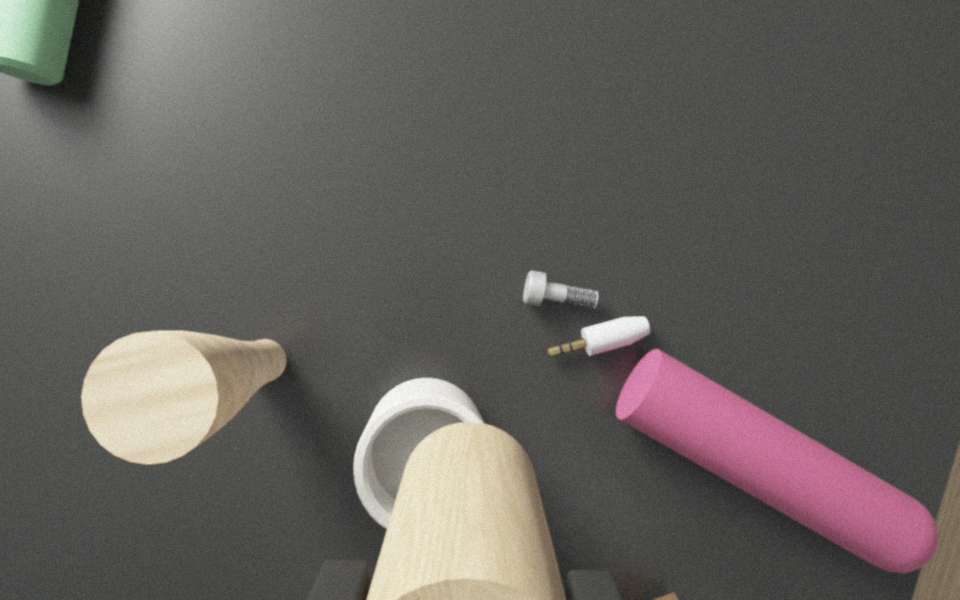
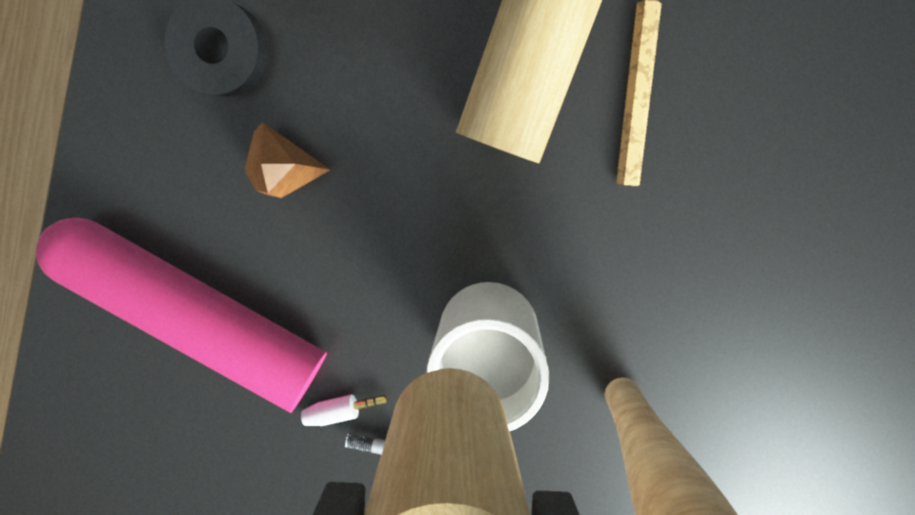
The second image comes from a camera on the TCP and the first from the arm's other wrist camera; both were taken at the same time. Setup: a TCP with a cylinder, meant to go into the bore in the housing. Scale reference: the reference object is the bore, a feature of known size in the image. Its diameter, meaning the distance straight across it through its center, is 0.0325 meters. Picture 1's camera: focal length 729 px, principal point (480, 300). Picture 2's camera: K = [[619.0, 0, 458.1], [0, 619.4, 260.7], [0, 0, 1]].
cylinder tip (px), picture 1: (469, 487)
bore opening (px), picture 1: (426, 468)
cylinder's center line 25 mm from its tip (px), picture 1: (468, 531)
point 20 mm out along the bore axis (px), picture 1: (426, 485)
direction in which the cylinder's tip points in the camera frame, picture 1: [-0.01, -0.09, 1.00]
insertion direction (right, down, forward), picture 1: [-0.07, 0.01, 1.00]
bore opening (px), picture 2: (487, 378)
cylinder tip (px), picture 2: (449, 423)
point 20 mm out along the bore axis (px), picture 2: (486, 404)
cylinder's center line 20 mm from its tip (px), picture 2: (448, 452)
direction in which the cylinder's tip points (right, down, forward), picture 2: [-0.01, -0.09, 1.00]
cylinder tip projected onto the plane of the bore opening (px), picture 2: (455, 382)
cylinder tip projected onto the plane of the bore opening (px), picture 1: (462, 461)
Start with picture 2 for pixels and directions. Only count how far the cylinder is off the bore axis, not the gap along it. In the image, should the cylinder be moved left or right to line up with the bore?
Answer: Right
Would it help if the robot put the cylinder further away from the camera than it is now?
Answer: No
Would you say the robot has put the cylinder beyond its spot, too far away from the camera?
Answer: Yes
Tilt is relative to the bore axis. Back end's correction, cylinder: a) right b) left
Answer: b
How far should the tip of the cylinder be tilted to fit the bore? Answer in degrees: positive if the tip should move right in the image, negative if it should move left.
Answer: +3°
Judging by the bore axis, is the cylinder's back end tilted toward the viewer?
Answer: yes
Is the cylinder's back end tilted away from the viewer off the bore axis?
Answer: no
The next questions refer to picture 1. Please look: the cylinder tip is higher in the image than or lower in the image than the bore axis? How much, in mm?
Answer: 1.7 mm higher
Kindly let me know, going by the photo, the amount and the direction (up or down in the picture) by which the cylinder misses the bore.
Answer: Up, 1.7 mm
